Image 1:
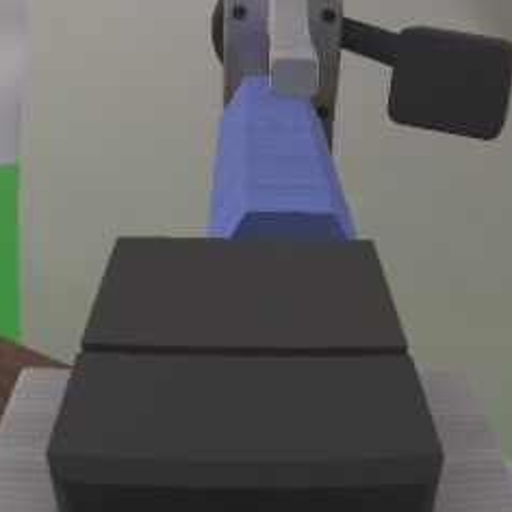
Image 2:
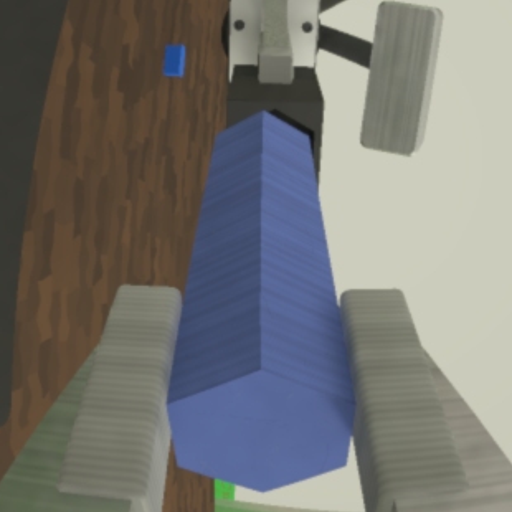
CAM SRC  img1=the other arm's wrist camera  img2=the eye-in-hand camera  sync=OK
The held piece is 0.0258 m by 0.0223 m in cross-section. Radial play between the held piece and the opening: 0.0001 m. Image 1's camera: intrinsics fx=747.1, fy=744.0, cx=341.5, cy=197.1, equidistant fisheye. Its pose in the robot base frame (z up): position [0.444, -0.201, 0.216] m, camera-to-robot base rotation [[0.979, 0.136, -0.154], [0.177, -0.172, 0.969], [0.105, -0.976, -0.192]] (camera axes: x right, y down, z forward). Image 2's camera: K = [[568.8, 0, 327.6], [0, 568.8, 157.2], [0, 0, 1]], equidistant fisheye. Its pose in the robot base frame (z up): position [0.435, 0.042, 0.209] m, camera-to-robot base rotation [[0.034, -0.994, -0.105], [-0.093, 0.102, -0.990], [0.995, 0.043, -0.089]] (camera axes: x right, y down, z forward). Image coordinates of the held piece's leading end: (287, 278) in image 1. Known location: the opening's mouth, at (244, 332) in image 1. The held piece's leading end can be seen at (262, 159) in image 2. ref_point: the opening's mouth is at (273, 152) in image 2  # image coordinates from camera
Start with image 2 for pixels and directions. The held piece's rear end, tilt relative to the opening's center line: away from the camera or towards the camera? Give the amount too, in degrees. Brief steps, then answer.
If it were straight, the held piece would be seen about 24° from end-on
It's seen about 25° from end-on
Its rear end leans 25 - 24 = 1° away from the camera, so its tip points towards the camera
=> Away, 1°

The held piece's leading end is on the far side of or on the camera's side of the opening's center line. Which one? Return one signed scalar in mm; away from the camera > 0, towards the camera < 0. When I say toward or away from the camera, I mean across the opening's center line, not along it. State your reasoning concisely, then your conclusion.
Image 2: tip at (262, 159), opening at (273, 152)
Image 1: tip at (287, 278), opening at (244, 332)
Let g be the gap along the axis, d the offset away from image 2's camera, and s the offset to the right in image 2
s ≈ -3.1 mm
In image 2 it looks 1.8 mm out along the axis: 0.4 g + 0.92 d + 0.02 s = 1.8
In image 1 it looks 8.4 mm out along the axis: 0.55 g + 0.02 d + 0.83 s = 8.4
Solving: g = 20.2 mm, d = -6.8 mm
=> -6.8

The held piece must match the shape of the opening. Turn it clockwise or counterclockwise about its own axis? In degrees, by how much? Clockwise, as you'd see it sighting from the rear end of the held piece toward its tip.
0°

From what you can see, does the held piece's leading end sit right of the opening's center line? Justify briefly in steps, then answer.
Tip at (262, 159), opening at (273, 152)
Gap along the axis ≈ 20.2 mm
Pushed straight in, it lands at (262, 130)
Its miss has a component of 11.0 px left
Scale that way ≈ 3.56 px/mm
Offset = 11.0 / 3.56 = 3.1 mm
=> No
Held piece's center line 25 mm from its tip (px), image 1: (280, 211)
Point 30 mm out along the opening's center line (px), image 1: (245, 230)
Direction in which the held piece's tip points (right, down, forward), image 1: [0.12, 0.39, -0.91]
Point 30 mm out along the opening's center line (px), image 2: (275, 202)
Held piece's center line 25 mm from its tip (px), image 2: (261, 210)
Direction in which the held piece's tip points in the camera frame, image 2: [-0.10, -0.41, 0.91]
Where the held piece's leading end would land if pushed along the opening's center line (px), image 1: (295, 353)

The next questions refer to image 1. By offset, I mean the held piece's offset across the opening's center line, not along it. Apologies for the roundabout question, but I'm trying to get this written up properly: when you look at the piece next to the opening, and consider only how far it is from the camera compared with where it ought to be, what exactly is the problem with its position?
It's too far from the camera
